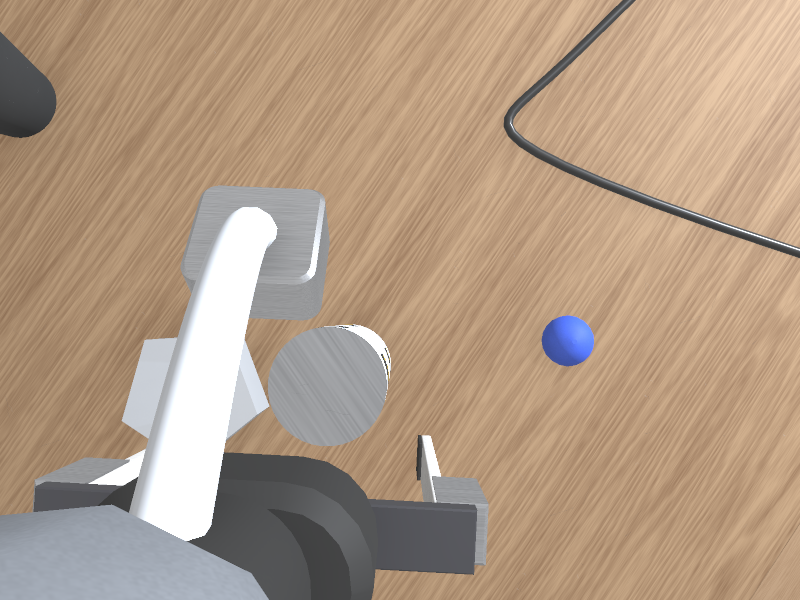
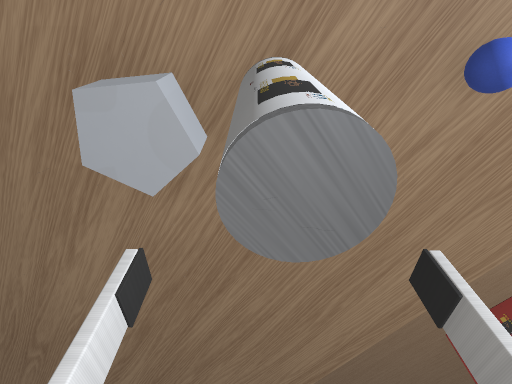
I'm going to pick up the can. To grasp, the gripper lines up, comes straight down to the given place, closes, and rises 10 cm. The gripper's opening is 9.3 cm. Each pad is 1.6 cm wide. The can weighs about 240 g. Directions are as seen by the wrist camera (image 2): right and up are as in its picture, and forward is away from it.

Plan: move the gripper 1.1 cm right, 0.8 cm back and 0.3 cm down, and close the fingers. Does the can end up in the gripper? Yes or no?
No

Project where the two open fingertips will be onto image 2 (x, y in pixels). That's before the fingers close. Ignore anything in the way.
(173, 278) and (465, 279)

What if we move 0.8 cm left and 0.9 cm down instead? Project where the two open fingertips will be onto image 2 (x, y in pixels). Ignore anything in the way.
(124, 289) and (391, 290)

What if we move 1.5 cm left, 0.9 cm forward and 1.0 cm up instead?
(118, 229) and (360, 231)
